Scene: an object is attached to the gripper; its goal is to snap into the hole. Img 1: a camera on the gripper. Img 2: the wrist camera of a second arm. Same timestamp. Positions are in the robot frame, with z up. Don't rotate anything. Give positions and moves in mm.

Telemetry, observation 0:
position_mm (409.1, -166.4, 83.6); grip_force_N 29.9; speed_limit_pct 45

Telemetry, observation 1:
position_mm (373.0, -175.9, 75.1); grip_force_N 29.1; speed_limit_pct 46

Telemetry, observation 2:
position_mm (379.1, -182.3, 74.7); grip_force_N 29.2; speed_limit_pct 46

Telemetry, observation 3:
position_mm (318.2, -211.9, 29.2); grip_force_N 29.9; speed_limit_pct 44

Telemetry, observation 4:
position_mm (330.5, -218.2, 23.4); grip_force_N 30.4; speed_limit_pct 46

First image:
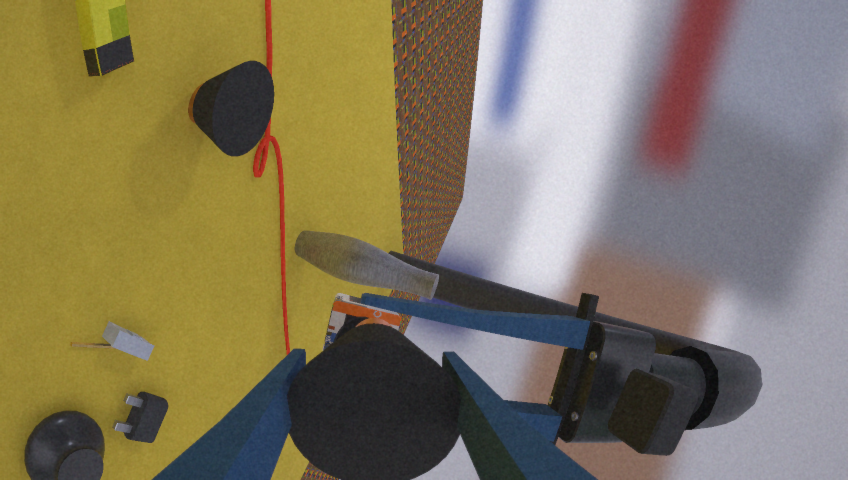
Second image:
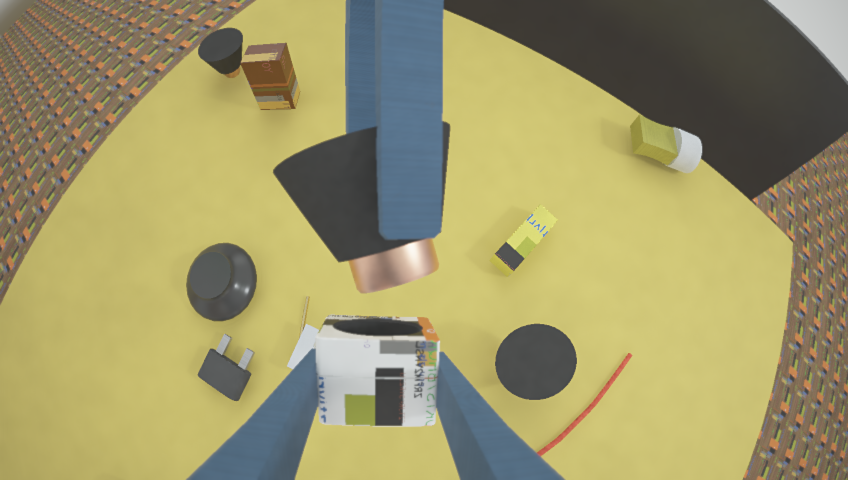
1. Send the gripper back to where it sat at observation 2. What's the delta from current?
(48.6, 35.9, 51.3)
